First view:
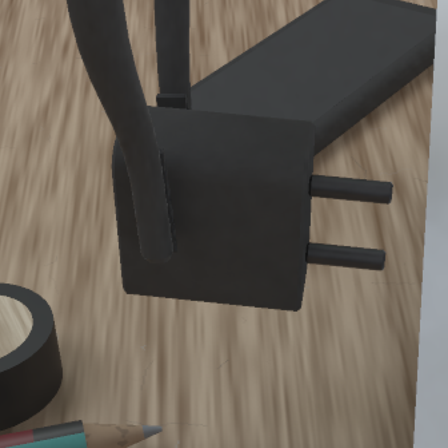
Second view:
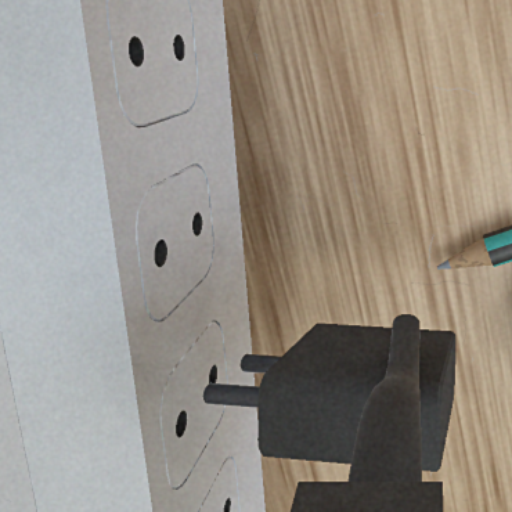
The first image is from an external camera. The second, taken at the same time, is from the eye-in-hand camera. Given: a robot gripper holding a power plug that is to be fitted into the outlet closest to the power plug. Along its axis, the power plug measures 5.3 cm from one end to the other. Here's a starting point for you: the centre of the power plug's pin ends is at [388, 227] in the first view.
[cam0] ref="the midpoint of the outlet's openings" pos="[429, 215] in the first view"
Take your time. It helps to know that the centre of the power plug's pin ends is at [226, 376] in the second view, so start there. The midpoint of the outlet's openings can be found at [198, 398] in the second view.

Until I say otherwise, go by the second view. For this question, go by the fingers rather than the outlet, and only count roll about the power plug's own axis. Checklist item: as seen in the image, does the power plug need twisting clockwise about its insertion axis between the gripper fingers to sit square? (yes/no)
No
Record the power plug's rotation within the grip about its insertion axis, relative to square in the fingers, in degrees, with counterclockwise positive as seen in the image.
-13.5°
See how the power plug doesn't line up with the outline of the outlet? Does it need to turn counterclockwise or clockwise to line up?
counterclockwise
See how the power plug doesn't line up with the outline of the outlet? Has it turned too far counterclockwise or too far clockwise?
clockwise
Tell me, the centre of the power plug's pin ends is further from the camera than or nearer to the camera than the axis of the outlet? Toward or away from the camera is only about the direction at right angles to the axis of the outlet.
Nearer
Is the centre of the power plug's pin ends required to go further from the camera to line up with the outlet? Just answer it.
Yes
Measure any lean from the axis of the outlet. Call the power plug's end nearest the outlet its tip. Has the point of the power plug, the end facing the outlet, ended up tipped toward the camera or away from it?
Away from it
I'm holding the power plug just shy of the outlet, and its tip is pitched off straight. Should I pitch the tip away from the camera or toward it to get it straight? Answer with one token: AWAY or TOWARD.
TOWARD
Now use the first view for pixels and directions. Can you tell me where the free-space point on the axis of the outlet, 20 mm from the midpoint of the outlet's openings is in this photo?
[332, 213]
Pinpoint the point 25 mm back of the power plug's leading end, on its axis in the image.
[264, 215]
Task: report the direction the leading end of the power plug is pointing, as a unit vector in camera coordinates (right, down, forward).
[0.99, 0.10, -0.06]
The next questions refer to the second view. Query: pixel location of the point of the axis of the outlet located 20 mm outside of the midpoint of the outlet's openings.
[279, 400]
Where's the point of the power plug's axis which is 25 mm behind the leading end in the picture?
[328, 384]
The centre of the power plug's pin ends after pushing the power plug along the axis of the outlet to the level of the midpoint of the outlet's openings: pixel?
[192, 376]
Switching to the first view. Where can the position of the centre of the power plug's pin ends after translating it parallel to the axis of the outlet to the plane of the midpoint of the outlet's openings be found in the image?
[428, 228]
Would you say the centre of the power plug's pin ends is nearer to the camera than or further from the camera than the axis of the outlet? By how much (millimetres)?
Nearer, 6.8 mm
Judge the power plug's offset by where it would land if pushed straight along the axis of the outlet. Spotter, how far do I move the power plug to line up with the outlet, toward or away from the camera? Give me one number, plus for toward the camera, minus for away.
-6.8 mm
